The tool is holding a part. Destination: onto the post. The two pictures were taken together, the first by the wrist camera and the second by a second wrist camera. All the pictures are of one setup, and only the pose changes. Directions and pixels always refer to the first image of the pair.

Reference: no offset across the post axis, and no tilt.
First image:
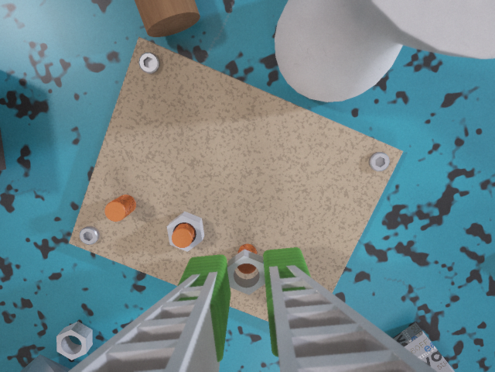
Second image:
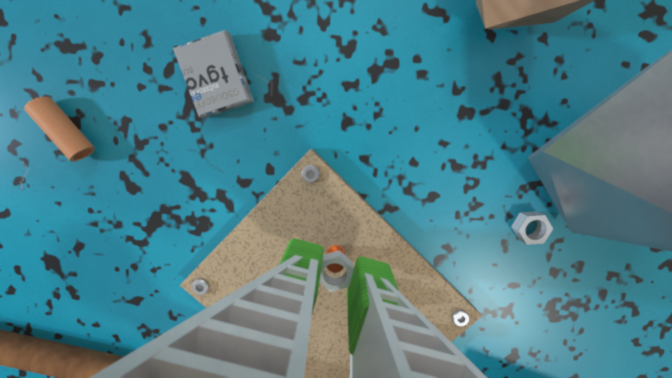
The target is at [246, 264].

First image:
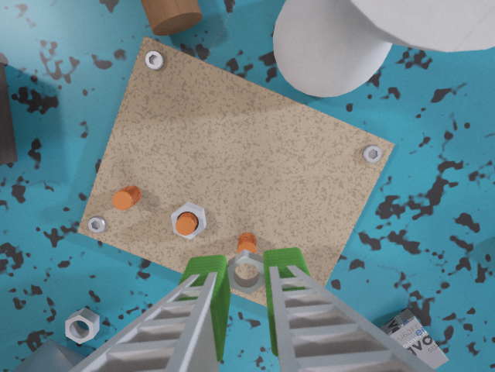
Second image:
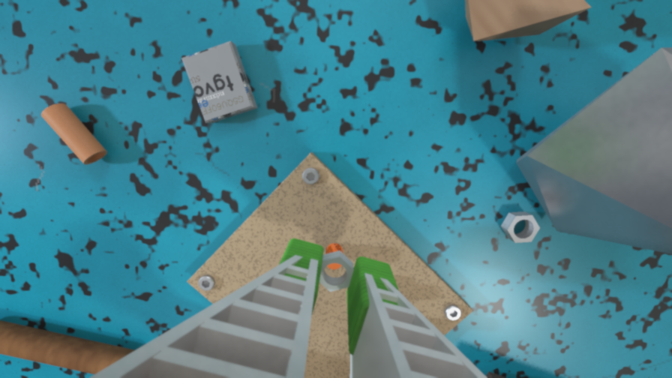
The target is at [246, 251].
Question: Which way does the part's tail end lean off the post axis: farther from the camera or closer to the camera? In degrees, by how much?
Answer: 0 deg
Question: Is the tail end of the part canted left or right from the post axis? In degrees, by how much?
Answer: 0 deg

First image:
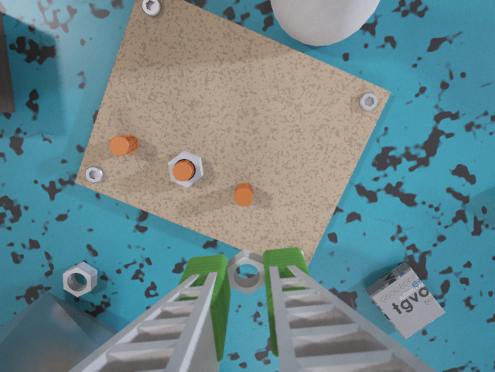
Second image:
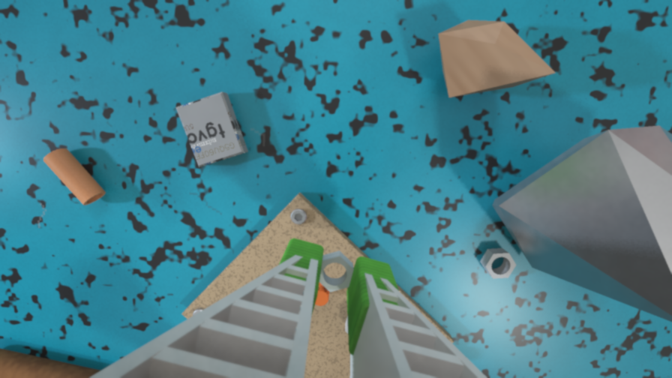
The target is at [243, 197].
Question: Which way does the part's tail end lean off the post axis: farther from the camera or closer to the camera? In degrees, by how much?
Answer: 3 deg farther
